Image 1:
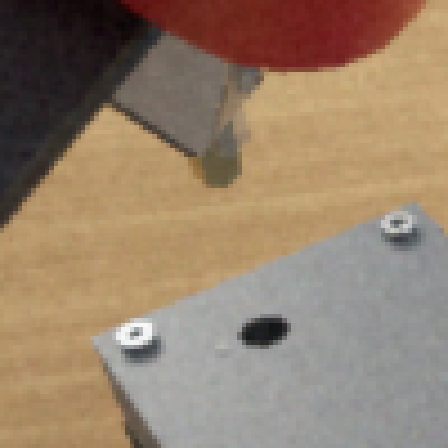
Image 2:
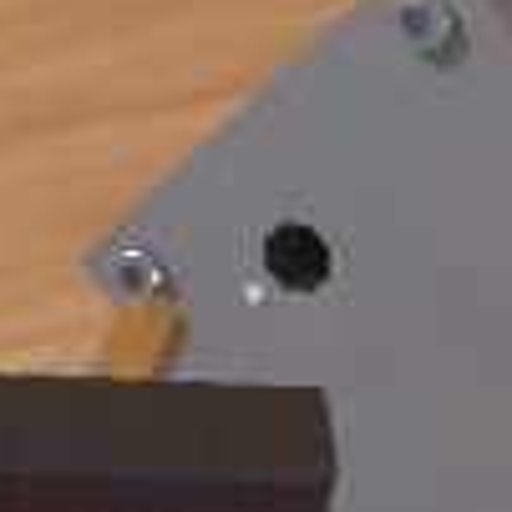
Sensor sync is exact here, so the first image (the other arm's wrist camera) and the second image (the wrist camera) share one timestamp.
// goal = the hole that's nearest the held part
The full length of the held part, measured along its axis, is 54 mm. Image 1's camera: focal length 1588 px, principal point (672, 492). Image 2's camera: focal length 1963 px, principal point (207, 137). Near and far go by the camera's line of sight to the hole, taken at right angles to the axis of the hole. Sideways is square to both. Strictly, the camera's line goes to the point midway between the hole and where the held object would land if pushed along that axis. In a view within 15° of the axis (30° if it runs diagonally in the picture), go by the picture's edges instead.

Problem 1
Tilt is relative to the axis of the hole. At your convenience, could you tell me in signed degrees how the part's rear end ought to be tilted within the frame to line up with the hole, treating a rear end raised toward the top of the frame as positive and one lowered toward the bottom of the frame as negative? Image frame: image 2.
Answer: +19°
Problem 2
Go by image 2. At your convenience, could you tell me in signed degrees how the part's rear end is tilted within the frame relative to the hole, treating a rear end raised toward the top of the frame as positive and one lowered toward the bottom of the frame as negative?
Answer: -19°
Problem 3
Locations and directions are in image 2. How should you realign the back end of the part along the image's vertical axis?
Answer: Tilt it up
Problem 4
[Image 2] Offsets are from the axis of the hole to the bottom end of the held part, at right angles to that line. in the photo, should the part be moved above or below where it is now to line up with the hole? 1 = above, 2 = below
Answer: 2
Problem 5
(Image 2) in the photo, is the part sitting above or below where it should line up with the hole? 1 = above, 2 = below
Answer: 1
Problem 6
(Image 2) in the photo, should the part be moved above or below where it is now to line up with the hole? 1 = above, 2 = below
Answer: 2
